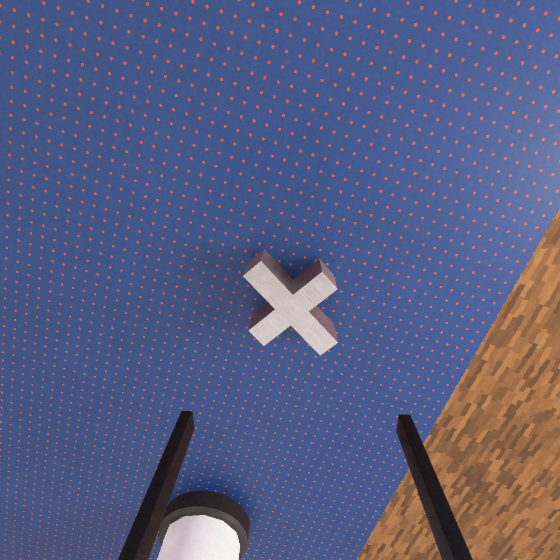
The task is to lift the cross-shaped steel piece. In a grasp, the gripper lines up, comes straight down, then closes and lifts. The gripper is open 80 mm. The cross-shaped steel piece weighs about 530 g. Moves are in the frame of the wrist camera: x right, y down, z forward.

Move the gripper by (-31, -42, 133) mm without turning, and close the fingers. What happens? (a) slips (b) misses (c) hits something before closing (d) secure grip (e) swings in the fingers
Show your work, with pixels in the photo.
Open fingertips: (194, 297) and (299, 298)
Their height above the table: 9 mm
Way in: a finger hits the cross-shaped steel piece at (300, 314).
Answer: c
